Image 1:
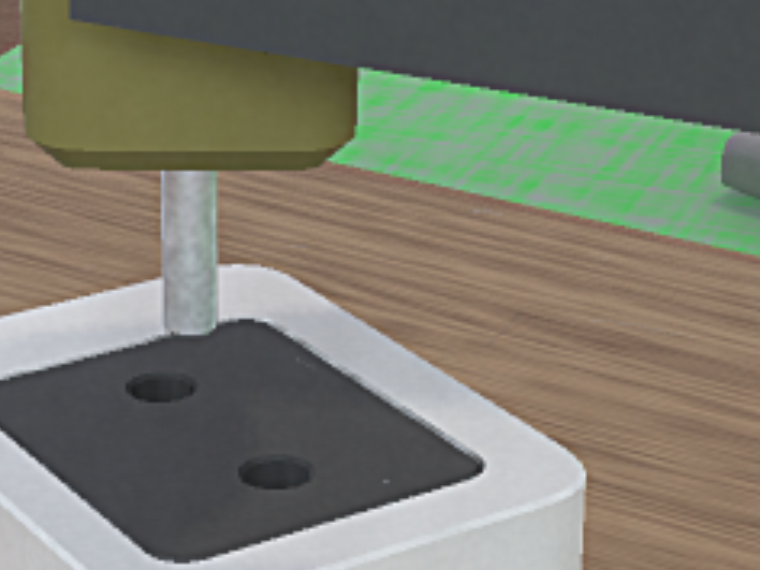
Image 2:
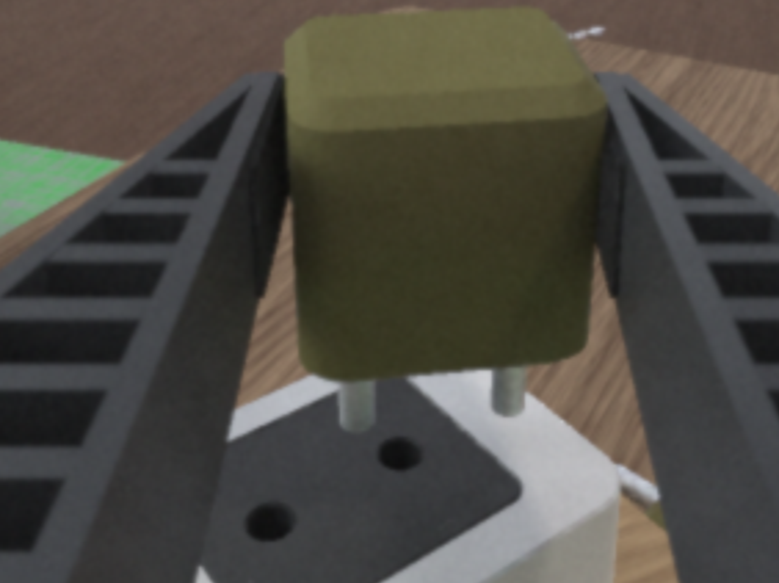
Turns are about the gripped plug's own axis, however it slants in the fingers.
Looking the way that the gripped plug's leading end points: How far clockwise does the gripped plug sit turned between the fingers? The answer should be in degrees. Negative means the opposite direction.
-9

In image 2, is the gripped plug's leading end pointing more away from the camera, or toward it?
away
